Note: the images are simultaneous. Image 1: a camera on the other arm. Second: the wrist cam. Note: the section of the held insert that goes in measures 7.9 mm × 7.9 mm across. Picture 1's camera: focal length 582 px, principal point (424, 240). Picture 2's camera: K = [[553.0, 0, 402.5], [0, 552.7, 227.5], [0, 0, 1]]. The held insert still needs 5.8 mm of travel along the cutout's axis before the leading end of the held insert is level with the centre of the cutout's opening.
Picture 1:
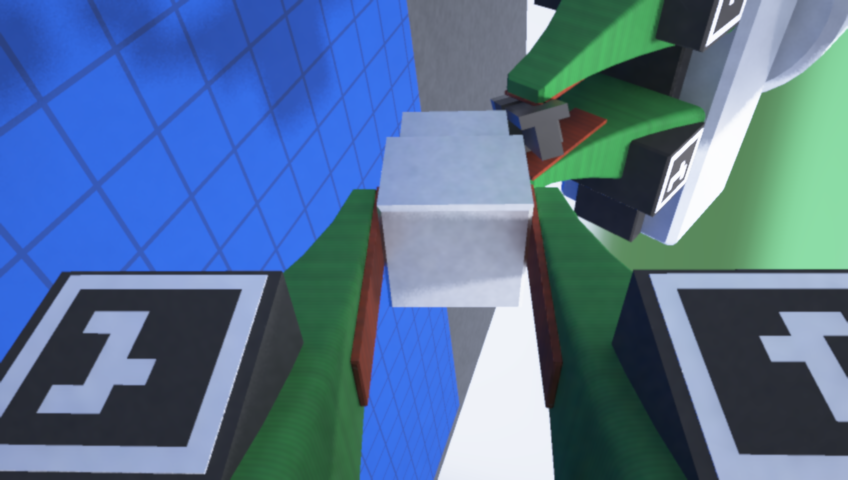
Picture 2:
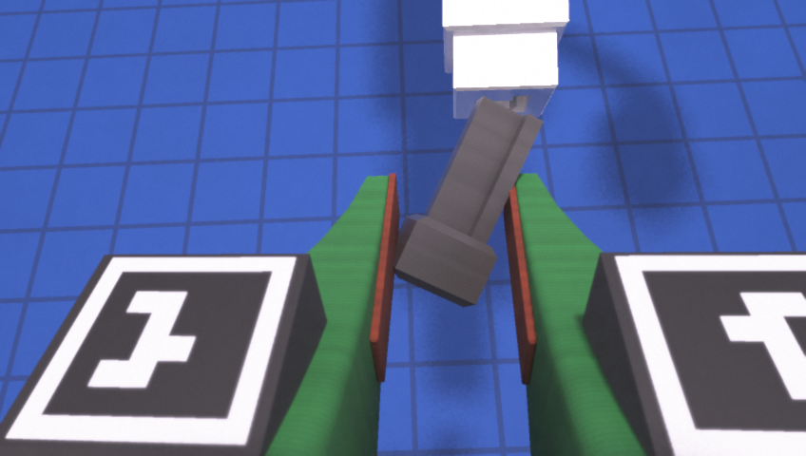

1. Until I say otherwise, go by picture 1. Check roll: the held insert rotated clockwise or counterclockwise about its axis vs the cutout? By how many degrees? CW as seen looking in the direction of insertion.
Clockwise, 14°

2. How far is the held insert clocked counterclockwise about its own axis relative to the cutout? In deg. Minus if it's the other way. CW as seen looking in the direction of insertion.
-14

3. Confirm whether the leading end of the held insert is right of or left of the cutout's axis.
Right

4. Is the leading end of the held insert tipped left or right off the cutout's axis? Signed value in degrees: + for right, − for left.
6

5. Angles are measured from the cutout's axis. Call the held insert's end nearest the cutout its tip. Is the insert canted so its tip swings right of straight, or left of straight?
Right

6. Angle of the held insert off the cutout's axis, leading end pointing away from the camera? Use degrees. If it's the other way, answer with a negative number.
-25

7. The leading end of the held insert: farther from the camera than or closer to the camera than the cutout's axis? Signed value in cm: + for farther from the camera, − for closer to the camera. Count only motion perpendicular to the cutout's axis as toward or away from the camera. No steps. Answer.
0.3

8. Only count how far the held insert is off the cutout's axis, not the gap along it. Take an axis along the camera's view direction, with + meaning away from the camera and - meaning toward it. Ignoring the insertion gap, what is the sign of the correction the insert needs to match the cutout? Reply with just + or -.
-
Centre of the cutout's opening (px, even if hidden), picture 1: (454, 152)
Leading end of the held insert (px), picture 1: (548, 134)
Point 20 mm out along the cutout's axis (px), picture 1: (453, 88)
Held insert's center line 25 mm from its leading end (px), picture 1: (523, 117)
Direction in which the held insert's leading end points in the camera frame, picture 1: [0.00, 0.31, -0.95]
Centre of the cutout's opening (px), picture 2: (500, 104)
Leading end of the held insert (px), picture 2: (506, 111)
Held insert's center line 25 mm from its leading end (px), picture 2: (426, 283)
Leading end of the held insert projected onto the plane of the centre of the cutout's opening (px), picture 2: (505, 69)
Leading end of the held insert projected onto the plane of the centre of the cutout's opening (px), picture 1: (552, 155)

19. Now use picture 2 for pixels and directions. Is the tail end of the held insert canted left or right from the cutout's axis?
Left
